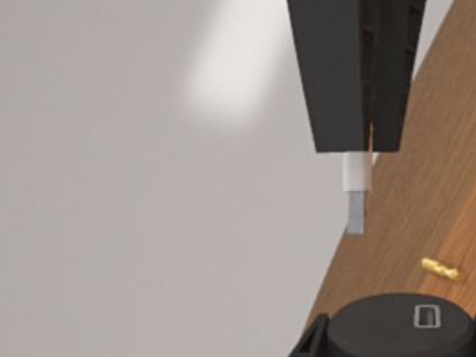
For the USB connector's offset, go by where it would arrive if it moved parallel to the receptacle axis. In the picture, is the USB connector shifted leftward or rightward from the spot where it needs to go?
It's shifted leftward.

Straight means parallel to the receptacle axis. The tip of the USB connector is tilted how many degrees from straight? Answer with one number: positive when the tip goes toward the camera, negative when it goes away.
+13°

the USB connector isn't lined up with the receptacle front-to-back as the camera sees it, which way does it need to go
forward, toward the camera

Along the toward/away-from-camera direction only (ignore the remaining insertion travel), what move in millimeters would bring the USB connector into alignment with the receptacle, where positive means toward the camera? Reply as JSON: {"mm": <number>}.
{"mm": 11.8}
